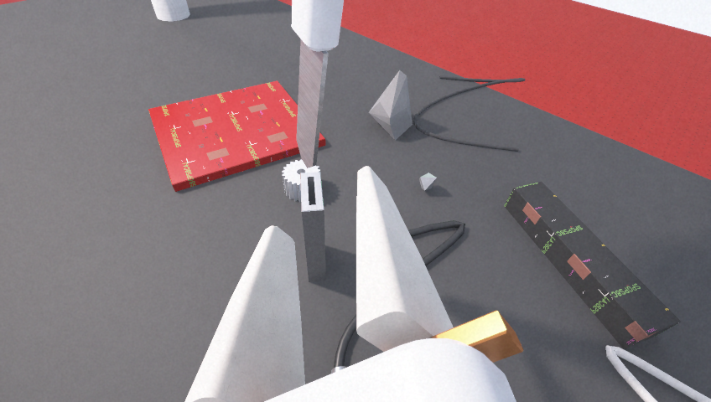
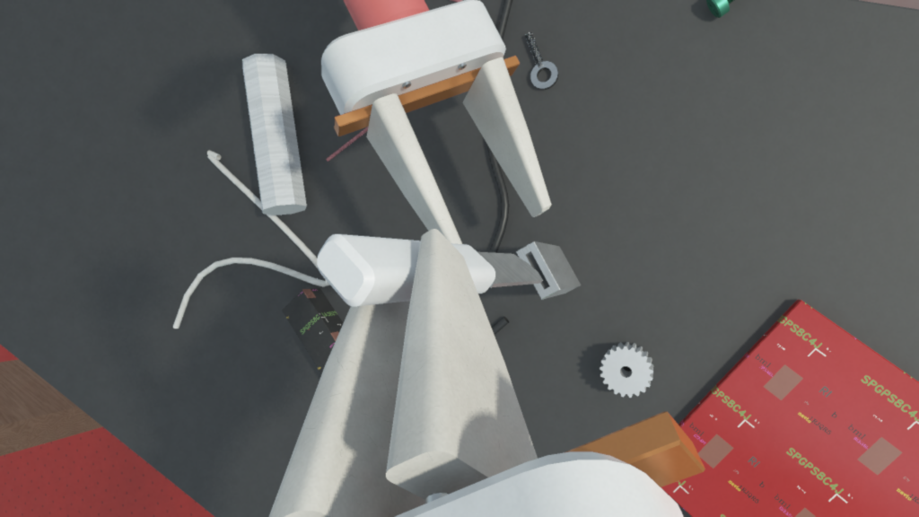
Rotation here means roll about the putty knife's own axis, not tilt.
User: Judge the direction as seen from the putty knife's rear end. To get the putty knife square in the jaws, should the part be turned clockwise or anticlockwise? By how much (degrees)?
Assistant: clockwise, 21 degrees
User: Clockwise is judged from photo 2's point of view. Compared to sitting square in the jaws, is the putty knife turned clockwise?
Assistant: no
